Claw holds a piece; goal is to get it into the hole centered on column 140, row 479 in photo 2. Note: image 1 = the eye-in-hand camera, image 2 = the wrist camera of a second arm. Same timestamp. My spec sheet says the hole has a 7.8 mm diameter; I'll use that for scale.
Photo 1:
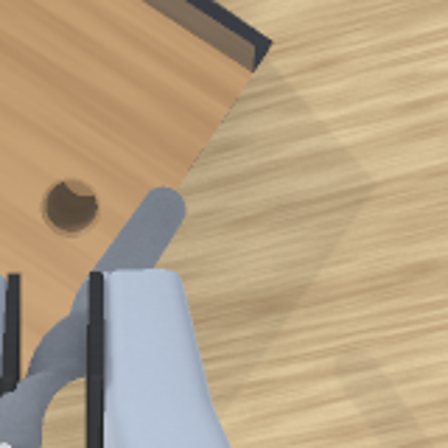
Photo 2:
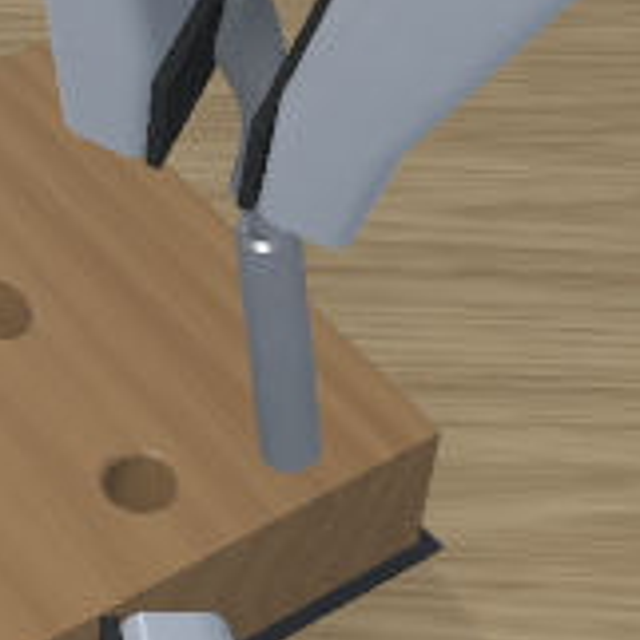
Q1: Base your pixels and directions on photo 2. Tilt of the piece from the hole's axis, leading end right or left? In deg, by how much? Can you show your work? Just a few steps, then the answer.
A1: Leading end at (290, 453)
50 mm back along its center line: (251, 72)
If it were straight, that would be at (347, 80)
The difference has a component of 96.3 px left
At about 11.3 px/mm, that's 96.3 / 11.3 = 8.5 mm
Its back end leans asin(8.5 / 50) = 10° that way, so its leading end points right
Answer: right, 10 deg
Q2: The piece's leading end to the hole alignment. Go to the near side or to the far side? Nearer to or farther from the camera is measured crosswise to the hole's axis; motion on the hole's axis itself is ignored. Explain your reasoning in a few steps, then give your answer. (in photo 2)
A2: Photo 2: leading end at (290, 453), hole at (140, 479)
Photo 1: leading end at (165, 206), hole at (71, 207)
Let g be the gap along the axis, d the offset away from photo 2's camera, and s the offset to the right in photo 2
s ≈ 15.2 mm
In photo 2 it looks 4.2 mm out along the axis: 0.64 g + 0.77 d - 0.04 s = 4.2
In photo 1 it looks -5.4 mm out along the axis: 0.34 g - 0.74 d - 0.58 s = -5.4
Solving: g = 8.4 mm, d = -0.7 mm
Answer: far side
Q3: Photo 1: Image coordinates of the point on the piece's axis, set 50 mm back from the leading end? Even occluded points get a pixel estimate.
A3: (57, 367)
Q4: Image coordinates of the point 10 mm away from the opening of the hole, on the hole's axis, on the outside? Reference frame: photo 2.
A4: (146, 416)
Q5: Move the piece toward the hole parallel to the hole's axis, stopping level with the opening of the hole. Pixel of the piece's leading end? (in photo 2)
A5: (282, 506)
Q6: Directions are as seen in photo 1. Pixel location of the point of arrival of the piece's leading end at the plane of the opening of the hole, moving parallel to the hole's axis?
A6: (169, 188)
